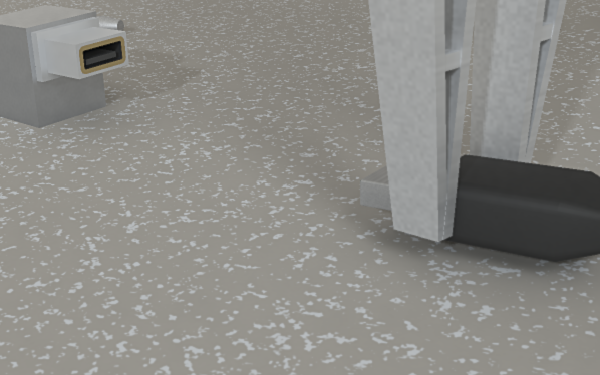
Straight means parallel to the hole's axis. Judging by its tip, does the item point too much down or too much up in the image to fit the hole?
down

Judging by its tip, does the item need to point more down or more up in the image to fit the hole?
up

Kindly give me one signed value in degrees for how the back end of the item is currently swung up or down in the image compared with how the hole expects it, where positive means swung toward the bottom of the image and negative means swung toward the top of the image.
-4°

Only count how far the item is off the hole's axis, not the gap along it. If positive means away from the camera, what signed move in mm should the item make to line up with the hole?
+6 mm

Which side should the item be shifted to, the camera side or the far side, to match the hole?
The far side, 6 mm.

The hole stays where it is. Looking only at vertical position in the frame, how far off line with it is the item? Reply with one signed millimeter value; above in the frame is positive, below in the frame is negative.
-14 mm

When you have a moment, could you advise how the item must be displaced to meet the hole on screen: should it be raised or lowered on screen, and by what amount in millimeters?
Raised, 14 mm

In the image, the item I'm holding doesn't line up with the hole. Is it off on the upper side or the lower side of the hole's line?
lower

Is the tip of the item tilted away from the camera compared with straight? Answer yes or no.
no

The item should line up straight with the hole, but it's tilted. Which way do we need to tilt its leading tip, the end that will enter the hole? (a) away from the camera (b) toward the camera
a

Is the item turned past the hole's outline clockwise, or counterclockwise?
clockwise

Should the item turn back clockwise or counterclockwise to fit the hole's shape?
counterclockwise
